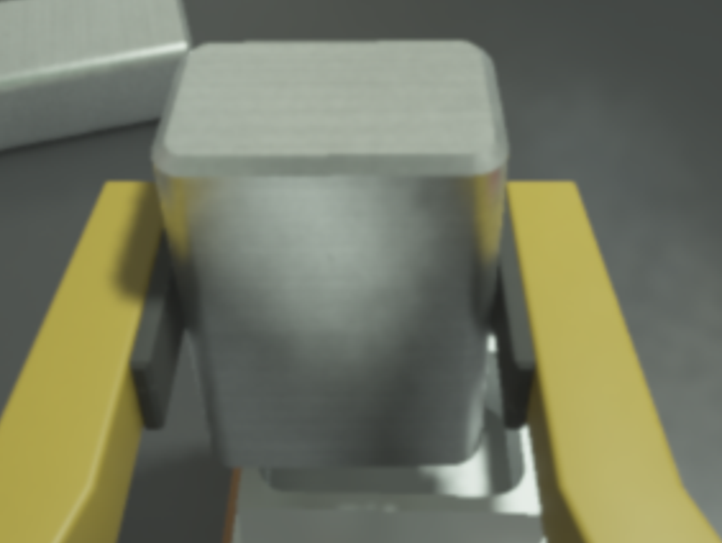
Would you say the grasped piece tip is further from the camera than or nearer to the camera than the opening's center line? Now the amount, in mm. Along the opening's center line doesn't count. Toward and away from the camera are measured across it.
0 mm

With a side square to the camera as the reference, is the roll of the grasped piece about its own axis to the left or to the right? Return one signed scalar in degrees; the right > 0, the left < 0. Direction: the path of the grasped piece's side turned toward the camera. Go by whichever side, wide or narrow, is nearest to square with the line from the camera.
-4

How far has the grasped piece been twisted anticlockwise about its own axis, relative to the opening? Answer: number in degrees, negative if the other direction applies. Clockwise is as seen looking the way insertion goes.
1

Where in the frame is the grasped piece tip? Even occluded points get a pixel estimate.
(346,396)

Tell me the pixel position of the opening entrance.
(391,415)

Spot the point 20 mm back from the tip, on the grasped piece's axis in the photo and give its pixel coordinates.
(341,280)

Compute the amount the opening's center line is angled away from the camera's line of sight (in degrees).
31

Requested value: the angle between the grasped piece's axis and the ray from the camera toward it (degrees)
32

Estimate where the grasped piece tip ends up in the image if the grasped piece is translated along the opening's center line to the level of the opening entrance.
(347,414)

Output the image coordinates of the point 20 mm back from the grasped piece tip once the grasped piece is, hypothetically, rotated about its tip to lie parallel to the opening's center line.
(343,280)

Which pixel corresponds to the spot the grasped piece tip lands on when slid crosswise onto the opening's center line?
(392,397)
